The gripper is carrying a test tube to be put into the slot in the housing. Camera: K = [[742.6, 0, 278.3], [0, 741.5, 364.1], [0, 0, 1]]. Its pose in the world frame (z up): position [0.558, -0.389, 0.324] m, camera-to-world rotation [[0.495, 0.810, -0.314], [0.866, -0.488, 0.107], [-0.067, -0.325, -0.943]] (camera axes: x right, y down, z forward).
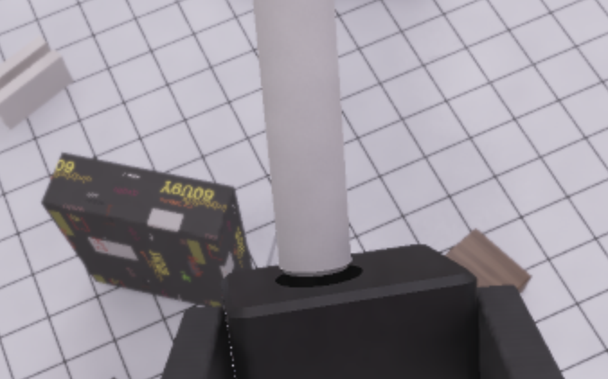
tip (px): (315, 267)
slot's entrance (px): (318, 275)
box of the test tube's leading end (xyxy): [283, 260, 347, 276]
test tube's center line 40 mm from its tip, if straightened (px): (291, 49)
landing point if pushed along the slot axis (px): (315, 269)
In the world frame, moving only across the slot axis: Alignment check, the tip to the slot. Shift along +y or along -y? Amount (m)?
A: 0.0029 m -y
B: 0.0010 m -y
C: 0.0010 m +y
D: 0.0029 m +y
B
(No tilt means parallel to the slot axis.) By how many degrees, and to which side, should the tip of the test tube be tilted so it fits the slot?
2° to the right
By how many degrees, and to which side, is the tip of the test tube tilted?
2° to the left
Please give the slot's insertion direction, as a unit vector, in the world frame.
[0.71, -0.31, -0.64]
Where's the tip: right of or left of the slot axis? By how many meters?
left, 0.0005 m
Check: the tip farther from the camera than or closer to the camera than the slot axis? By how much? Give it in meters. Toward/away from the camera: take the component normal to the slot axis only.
farther, 0.0049 m
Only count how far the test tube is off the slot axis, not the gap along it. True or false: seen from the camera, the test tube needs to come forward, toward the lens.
True
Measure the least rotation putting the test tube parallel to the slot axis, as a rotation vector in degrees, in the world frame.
[1, -1, 1]
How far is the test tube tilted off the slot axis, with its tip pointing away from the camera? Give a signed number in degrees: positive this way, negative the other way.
0
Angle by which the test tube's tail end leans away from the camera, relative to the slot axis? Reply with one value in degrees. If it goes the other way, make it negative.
0
